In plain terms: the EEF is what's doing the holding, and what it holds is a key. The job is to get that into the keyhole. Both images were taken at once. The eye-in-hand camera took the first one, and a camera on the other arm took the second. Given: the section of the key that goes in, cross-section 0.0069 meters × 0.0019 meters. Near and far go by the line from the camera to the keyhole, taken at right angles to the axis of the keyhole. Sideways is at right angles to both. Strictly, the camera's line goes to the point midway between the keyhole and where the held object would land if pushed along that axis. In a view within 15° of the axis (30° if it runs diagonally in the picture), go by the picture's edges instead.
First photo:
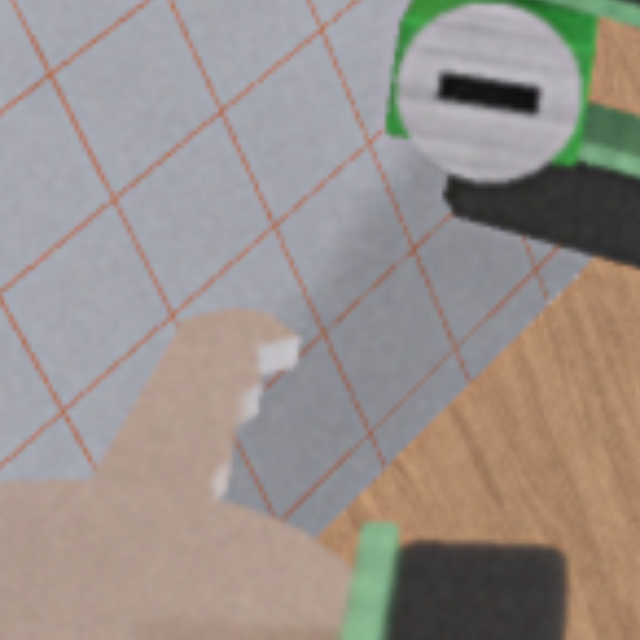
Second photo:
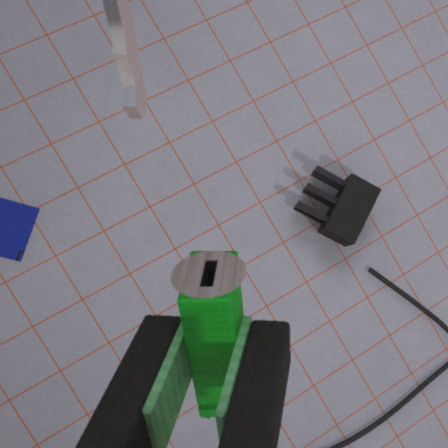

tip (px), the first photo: (249, 324)
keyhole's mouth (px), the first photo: (489, 93)
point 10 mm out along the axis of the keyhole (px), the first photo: (478, 131)
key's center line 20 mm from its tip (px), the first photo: (181, 459)
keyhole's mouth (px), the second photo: (209, 273)
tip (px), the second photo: (137, 116)
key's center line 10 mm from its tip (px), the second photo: (125, 54)
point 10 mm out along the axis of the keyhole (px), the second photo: (202, 226)
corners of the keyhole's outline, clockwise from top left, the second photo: (205, 260), (218, 260), (212, 286), (199, 286)
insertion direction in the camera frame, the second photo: [-0.06, 0.81, 0.59]
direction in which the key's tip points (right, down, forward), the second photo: [-0.05, 0.81, 0.58]
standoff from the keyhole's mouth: 24.1 mm
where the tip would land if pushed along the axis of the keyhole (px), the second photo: (161, 235)
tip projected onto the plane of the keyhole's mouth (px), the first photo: (308, 205)
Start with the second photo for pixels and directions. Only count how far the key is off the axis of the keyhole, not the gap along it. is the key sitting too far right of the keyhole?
no
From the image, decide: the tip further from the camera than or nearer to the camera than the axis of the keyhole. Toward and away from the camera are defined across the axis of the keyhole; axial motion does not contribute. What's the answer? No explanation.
further
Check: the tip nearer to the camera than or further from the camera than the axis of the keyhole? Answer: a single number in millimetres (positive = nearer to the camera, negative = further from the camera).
-13.7
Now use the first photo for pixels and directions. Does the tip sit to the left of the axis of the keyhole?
yes
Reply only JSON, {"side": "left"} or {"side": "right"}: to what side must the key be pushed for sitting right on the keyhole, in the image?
{"side": "right"}
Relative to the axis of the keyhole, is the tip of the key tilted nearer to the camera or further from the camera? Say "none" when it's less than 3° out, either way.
none
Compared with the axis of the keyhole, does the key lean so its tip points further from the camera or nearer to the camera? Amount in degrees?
0°
